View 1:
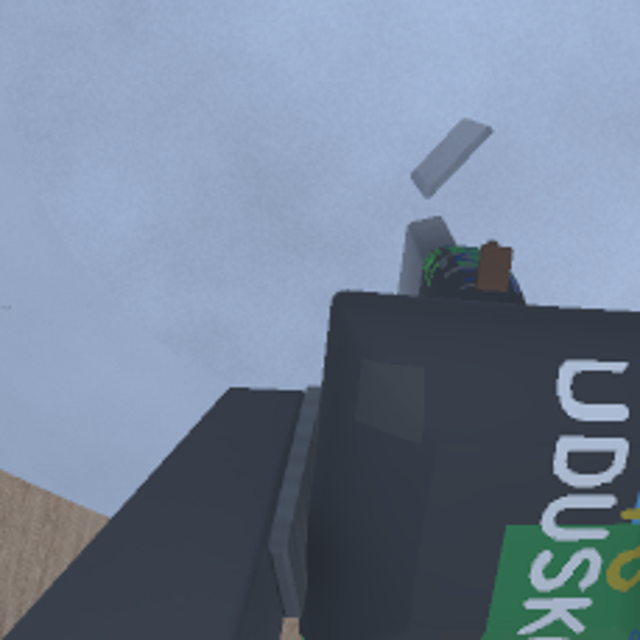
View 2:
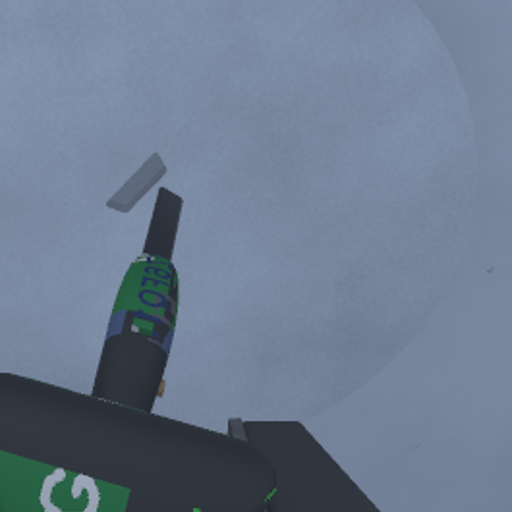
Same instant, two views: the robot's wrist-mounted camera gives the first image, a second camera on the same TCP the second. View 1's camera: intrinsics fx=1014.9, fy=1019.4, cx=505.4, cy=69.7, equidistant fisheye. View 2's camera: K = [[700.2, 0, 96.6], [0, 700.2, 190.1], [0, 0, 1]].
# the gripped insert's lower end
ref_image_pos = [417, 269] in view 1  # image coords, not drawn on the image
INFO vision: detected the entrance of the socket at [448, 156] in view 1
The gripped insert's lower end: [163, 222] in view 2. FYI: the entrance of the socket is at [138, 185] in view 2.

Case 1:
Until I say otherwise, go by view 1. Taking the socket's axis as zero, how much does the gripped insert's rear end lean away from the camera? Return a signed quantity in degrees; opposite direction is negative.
-15
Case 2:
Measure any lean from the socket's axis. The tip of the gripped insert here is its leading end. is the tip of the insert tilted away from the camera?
yes
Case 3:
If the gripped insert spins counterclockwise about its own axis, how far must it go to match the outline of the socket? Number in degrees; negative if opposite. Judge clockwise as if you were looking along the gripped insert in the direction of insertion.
-30
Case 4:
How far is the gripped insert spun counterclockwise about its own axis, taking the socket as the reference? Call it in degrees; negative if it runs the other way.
30
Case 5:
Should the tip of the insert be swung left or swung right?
It should be swung right.
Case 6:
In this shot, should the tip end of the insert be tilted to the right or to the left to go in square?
It should be tilted to the right.
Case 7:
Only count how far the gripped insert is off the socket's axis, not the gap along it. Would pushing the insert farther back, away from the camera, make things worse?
Yes
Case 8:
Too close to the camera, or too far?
Too far.
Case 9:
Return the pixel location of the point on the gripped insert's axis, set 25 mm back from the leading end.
[444, 338]
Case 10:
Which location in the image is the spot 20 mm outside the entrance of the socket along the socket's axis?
[441, 216]
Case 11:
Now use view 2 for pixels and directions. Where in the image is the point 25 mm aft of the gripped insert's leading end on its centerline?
[142, 313]
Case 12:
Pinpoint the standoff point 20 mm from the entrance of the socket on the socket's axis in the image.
[143, 220]
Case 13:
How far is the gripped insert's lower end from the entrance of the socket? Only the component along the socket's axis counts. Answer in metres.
0.029 m
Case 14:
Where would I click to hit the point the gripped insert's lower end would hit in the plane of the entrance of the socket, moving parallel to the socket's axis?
[152, 170]
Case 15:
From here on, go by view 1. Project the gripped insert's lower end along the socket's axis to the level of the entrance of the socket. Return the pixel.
[430, 175]
